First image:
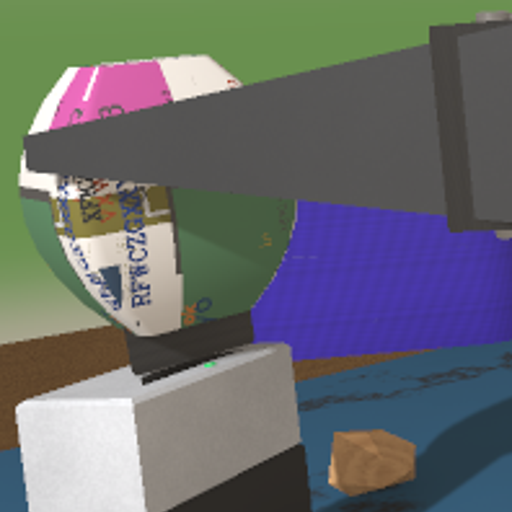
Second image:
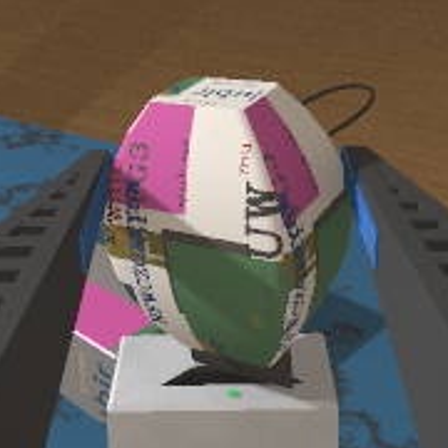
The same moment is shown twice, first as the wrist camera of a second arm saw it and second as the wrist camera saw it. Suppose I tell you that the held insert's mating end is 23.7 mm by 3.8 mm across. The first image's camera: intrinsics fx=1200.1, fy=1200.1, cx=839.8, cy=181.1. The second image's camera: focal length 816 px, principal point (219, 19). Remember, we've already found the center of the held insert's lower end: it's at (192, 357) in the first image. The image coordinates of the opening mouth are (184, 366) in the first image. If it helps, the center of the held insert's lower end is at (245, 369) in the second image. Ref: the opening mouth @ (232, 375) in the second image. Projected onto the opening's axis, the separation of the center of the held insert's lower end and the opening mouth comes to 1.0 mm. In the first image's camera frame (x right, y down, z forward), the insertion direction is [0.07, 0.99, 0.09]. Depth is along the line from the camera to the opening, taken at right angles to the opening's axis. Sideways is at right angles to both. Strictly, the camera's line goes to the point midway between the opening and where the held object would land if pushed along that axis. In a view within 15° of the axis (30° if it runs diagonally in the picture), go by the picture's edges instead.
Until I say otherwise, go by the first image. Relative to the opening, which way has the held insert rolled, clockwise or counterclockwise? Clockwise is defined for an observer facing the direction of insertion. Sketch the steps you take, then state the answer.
Across its lower end, its midline runs from (135, 374) to (246, 342)
Matched to the opening, that would run from (154, 376) to (227, 341)
So it's rolled about 30° clockwise
=> Clockwise

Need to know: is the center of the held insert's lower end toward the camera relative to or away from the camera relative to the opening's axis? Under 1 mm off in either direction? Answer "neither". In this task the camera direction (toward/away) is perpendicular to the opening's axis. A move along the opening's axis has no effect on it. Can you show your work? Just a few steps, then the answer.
The first image: lower end at (192, 357), opening at (184, 366)
The second image: lower end at (245, 369), opening at (232, 375)
Let g be the gap along the axis, d the offset away from the first image's camera, and s the offset to the right in the first image
s ≈ 1.6 mm
In the first image it looks 1.4 mm out along the axis: 0.98 g + 0.18 d = 1.4
In the second image it looks 2.7 mm across the axis (right is positive): 0.77 d + 0.64 s = 2.7
Solving: g = 1.0 mm, d = 2.2 mm
=> Away

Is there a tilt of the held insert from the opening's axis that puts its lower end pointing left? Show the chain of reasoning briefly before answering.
Lower end at (192, 357)
50 mm back along its center line: (148, 112)
If it were straight, that would be at (163, 110)
The difference has a component of 14.8 px left
At about 5.85 px/mm, that's 14.8 / 5.85 = 2.5 mm
Its back end leans asin(2.5 / 50) = 3° that way, so its lower end points right
=> No

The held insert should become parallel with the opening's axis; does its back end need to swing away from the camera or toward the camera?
Away

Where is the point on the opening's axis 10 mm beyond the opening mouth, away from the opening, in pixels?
(178, 317)

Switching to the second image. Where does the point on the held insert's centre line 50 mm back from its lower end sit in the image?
(220, 141)

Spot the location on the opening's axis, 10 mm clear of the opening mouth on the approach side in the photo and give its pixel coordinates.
(231, 331)

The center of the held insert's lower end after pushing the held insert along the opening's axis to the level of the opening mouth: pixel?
(245, 374)

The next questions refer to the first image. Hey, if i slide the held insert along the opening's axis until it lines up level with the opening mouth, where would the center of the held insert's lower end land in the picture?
(193, 362)

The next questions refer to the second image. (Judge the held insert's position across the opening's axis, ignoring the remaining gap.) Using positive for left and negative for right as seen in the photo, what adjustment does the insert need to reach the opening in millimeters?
+2.7 mm

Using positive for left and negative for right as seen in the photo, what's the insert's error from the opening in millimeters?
-2.7 mm
